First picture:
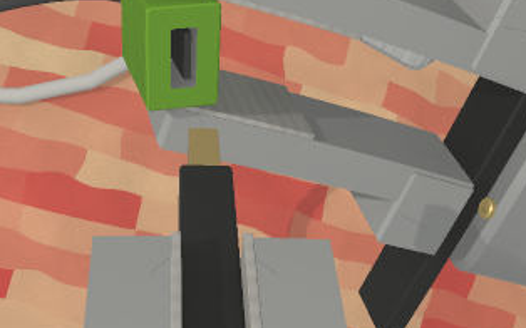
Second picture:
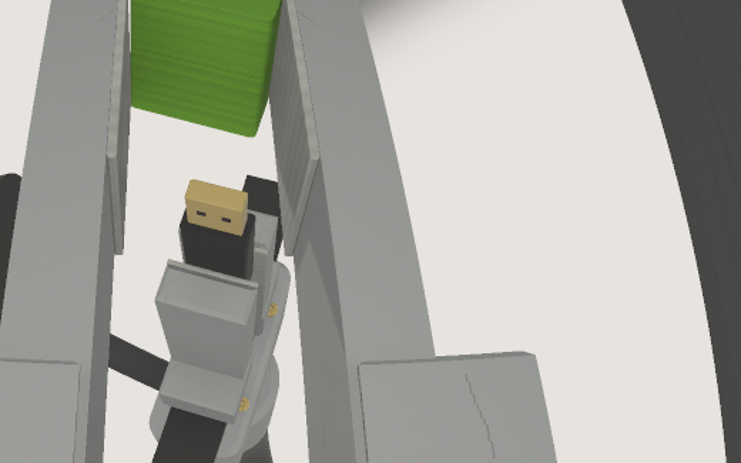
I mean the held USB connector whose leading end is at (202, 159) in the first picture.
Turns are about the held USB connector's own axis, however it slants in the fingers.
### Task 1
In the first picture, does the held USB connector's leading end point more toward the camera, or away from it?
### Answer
Away
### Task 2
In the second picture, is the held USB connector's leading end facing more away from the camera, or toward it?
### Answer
Toward
